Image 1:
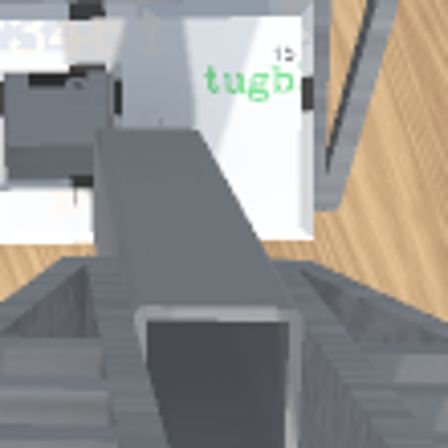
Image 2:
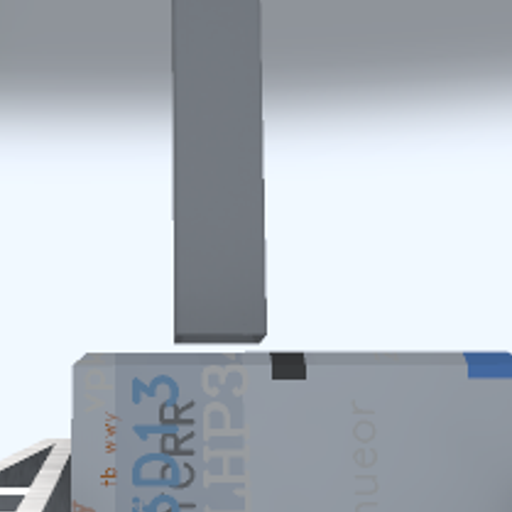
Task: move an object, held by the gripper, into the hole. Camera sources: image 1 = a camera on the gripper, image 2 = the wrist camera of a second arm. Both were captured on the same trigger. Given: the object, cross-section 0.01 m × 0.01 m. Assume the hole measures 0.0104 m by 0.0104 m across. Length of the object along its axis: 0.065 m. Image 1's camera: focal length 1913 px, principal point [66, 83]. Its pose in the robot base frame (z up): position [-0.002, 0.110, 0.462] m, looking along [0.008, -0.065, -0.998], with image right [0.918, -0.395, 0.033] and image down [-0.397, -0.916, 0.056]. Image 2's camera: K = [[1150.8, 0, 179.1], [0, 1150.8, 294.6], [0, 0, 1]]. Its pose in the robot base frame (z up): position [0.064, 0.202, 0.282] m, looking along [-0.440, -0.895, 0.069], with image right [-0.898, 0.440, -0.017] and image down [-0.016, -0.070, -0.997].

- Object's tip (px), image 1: [146, 181]
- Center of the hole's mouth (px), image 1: [59, 127]
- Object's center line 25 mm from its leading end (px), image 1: [166, 241]
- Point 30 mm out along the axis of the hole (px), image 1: [66, 189]
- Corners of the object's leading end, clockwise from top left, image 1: [94, 127], [202, 129], [198, 235], [91, 233]
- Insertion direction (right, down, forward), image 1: [-0.02, -0.14, 0.99]
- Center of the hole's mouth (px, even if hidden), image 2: [296, 361]
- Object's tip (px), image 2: [219, 339]
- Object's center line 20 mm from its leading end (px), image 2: [216, 167]
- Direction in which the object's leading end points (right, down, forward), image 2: [0.01, 0.99, -0.15]
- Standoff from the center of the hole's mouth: 3.0 mm
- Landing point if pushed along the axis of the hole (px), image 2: [219, 365]
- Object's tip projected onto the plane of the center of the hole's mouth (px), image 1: [144, 175]

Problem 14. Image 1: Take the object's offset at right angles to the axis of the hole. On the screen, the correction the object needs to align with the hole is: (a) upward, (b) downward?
(a) upward

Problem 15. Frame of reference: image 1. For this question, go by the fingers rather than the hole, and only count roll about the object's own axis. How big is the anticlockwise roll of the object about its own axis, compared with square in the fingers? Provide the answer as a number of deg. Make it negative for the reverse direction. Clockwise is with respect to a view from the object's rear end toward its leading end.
0

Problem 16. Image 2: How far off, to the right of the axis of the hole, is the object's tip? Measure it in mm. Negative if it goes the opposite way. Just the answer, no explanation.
-8.5
